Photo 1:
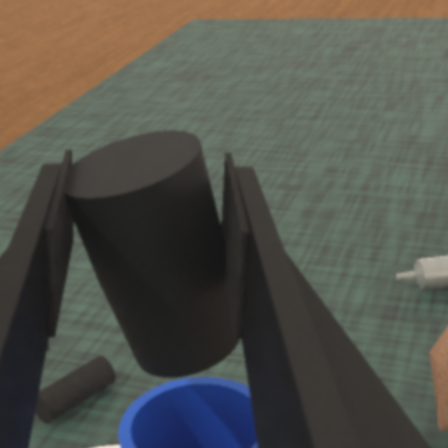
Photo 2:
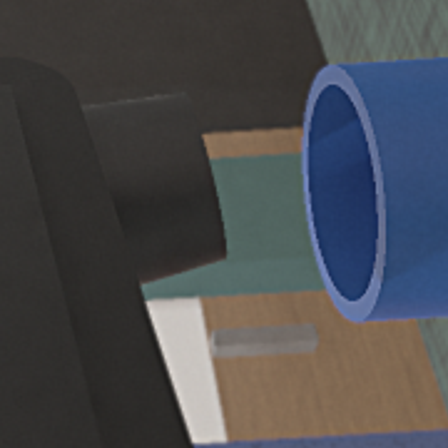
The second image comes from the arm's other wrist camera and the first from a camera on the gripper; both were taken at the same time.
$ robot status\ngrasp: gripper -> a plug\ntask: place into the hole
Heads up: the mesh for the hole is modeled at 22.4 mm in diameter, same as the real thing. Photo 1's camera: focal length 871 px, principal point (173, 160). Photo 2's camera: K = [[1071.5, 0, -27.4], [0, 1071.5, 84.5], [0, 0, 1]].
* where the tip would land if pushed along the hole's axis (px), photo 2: (324, 167)
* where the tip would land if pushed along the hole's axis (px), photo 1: (194, 405)
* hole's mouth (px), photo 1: (196, 424)
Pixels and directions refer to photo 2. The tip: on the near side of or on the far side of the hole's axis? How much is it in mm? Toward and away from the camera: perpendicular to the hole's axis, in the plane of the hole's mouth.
4 mm to the far side
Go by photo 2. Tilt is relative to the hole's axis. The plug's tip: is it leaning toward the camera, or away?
toward
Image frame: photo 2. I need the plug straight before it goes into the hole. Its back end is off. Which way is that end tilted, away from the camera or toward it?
Away from the camera.
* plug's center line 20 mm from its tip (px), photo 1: (155, 241)
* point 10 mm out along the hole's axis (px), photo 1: (191, 374)
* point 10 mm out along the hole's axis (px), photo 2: (242, 197)
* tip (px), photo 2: (204, 175)
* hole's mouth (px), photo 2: (339, 191)
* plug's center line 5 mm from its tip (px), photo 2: (158, 185)
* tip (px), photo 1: (188, 342)
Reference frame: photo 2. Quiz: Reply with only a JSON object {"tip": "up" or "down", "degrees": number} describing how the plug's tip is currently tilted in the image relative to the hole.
{"tip": "up", "degrees": 9}
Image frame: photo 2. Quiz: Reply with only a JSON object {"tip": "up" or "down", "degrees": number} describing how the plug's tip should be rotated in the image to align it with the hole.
{"tip": "down", "degrees": 9}
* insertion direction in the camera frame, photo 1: [0.10, 0.93, 0.37]
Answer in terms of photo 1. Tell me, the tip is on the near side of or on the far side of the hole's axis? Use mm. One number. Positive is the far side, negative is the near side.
5
